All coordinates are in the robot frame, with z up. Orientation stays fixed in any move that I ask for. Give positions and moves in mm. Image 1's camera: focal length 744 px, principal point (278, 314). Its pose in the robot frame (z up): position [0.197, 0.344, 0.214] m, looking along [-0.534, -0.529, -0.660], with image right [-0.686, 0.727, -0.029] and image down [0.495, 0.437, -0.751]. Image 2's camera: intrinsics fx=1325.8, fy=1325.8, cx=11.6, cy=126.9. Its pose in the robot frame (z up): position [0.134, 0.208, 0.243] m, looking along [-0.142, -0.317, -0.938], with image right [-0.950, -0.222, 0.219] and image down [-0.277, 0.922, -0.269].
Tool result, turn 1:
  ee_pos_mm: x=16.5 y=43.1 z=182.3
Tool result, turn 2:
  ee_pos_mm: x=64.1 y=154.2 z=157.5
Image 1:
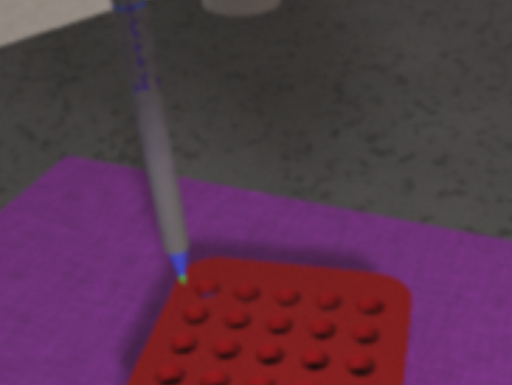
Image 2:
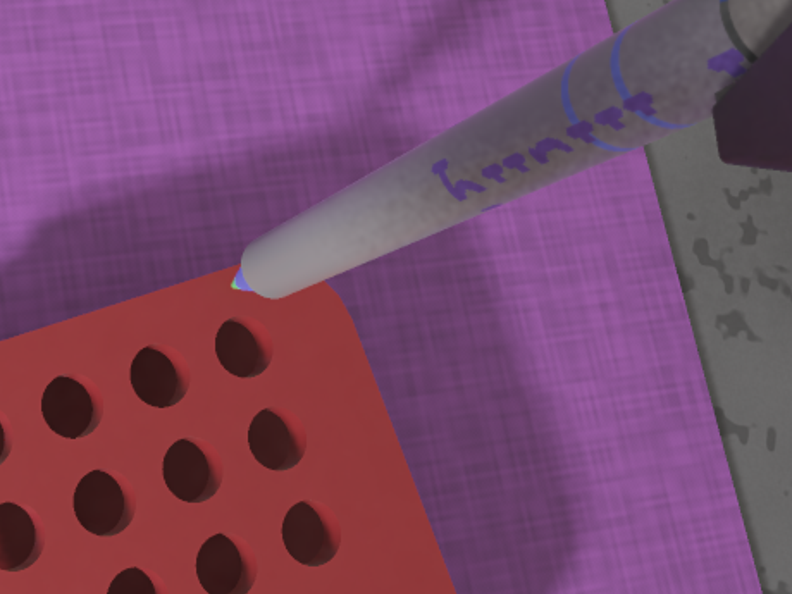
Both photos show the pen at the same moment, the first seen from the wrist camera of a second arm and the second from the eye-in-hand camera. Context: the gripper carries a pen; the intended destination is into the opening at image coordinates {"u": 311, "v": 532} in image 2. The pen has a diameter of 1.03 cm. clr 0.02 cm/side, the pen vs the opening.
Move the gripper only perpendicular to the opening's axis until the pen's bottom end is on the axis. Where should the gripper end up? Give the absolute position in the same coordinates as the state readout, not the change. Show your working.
Now at x=64.1 y=154.2 z=157.5
Move by x=-20.9 y=37.6 z=0.0
x: 64.1 - 20.9 = 43.2
y: 154.2 + 37.6 = 191.8
z: 157.5 + 0.0 = 157.5
Answer: x=43.2 y=191.8 z=157.5
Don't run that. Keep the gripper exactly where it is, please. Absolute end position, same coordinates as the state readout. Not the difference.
x=64.1 y=154.2 z=157.5
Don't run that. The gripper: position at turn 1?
x=16.5 y=43.1 z=182.3
